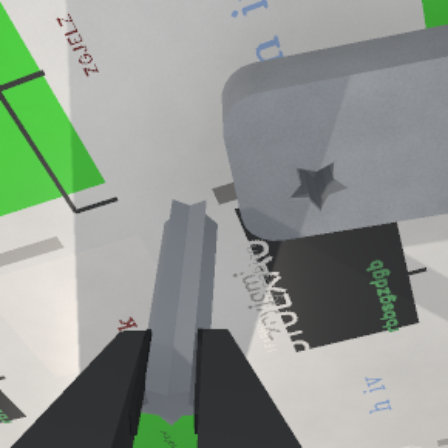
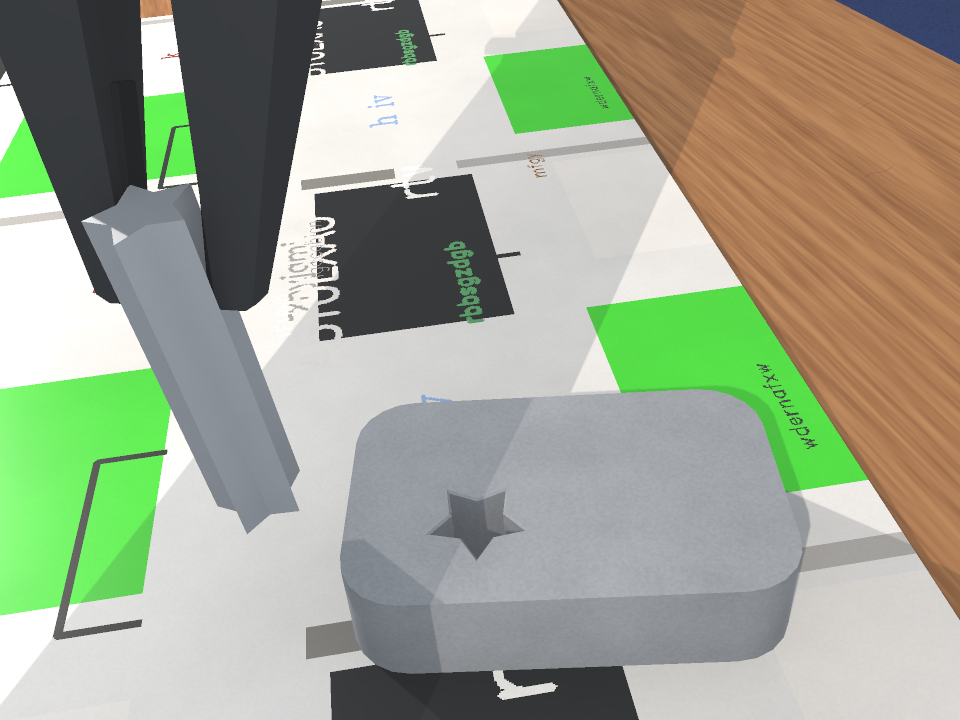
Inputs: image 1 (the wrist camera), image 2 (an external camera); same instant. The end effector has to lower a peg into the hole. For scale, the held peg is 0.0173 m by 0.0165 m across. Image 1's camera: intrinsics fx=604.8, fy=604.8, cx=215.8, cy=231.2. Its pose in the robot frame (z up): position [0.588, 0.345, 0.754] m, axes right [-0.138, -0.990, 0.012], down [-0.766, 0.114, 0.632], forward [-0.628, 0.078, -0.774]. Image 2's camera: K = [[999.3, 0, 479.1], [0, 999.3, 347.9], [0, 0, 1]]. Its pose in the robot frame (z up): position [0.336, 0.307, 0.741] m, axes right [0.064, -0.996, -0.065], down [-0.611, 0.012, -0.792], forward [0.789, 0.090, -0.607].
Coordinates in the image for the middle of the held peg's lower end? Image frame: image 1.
(190, 217)
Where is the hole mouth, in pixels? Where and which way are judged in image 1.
(318, 186)
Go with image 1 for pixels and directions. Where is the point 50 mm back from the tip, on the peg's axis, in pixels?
(176, 345)
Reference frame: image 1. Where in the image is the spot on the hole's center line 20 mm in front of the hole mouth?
(327, 224)
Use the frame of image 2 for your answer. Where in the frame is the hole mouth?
(477, 519)
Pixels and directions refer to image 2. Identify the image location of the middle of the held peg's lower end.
(263, 497)
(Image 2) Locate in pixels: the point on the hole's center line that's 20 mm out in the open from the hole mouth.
(470, 445)
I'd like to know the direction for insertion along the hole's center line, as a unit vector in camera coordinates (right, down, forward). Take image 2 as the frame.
[0.06, 0.79, 0.61]
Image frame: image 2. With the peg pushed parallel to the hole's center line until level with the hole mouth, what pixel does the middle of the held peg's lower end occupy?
(270, 522)
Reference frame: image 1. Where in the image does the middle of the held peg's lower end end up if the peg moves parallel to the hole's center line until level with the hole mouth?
(191, 203)
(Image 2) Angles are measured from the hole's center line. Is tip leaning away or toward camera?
away
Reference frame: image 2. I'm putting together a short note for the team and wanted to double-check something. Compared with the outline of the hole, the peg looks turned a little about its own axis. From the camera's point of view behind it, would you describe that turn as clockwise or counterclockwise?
Clockwise
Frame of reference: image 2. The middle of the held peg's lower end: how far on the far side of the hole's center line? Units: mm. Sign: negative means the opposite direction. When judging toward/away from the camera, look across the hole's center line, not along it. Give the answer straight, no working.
11
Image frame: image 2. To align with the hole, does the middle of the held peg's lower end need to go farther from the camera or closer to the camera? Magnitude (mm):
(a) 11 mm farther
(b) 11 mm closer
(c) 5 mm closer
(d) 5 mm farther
b
